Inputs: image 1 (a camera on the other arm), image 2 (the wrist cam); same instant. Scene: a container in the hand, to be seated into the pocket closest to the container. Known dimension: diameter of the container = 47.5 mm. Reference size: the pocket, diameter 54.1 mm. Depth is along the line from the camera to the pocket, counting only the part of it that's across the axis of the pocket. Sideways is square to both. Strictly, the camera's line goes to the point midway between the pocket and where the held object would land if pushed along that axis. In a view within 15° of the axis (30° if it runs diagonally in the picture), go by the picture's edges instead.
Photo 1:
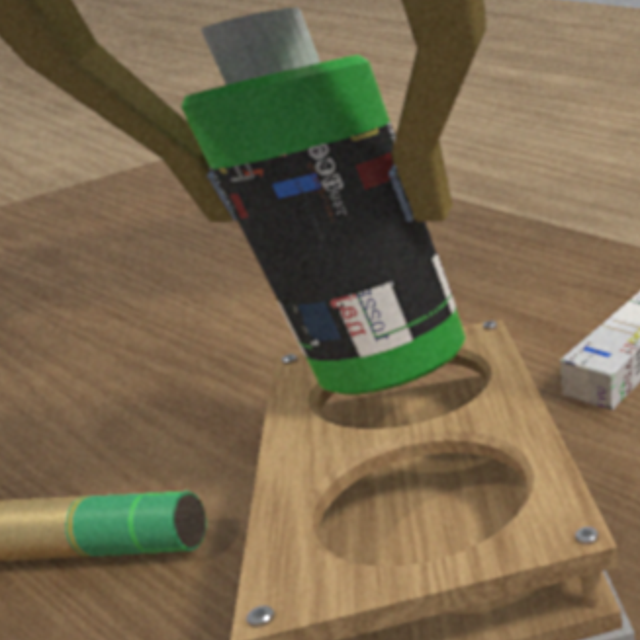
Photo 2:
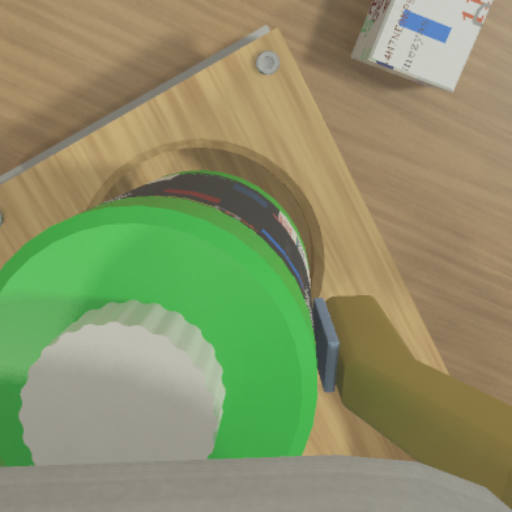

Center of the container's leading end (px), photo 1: (395, 362)
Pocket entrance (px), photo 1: (402, 382)
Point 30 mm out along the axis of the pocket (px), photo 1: (378, 293)
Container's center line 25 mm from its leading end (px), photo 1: (362, 285)
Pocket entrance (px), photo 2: (199, 266)
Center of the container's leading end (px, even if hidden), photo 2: (201, 277)
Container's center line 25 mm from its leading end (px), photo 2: (187, 300)
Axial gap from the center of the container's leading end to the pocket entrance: 7.9 mm
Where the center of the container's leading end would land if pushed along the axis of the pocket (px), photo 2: (199, 270)
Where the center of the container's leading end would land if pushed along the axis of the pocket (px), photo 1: (401, 384)

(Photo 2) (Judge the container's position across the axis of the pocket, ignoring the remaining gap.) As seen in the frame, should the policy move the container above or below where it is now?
Above

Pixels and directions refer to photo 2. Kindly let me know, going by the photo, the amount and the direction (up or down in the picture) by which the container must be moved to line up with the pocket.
Up, 0.9 mm

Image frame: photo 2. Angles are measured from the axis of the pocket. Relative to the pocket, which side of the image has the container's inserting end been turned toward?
Right

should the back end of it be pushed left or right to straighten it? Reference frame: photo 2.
right
